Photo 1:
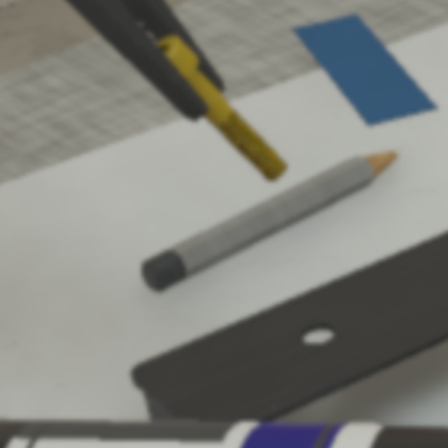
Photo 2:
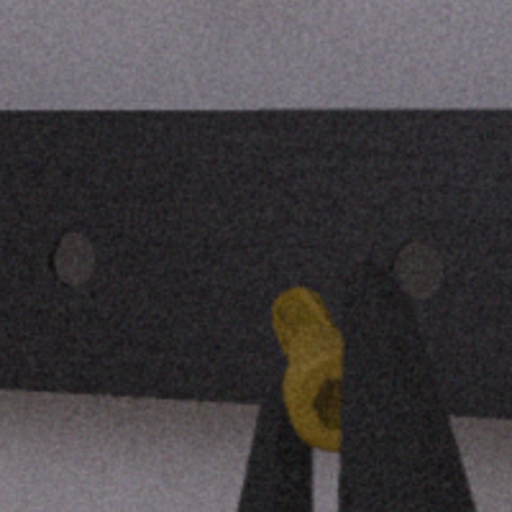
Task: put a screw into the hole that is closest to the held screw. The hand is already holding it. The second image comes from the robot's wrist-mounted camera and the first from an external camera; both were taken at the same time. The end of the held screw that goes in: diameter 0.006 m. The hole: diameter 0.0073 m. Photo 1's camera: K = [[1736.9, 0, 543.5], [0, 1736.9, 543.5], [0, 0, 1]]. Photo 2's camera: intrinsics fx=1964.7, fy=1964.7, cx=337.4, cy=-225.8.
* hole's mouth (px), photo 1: (317, 333)
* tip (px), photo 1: (277, 172)
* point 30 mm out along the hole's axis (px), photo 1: (296, 215)
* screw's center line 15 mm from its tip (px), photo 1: (230, 124)
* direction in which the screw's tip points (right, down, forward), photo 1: [0.55, 0.51, 0.66]
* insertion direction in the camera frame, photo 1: [0.07, 0.76, 0.64]
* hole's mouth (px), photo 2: (416, 269)
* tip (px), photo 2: (298, 313)
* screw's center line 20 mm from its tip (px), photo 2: (319, 359)
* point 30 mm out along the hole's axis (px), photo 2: (323, 279)
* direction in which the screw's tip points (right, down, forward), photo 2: [-0.13, 0.05, 0.99]
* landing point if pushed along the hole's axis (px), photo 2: (423, 296)
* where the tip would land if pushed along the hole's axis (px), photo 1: (306, 329)
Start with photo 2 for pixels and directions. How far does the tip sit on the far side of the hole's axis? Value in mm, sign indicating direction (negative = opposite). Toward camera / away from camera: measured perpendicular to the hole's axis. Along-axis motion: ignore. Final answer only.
-0.5
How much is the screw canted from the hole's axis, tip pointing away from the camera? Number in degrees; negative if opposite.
29
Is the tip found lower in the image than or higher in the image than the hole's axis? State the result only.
lower
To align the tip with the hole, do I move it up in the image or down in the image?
up
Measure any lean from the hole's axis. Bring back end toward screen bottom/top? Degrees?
Toward screen top, 13°
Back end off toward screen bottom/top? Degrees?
Toward screen bottom, 13°
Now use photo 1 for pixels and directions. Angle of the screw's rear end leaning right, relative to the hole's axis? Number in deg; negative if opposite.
-31
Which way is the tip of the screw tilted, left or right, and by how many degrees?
Right, 31 degrees
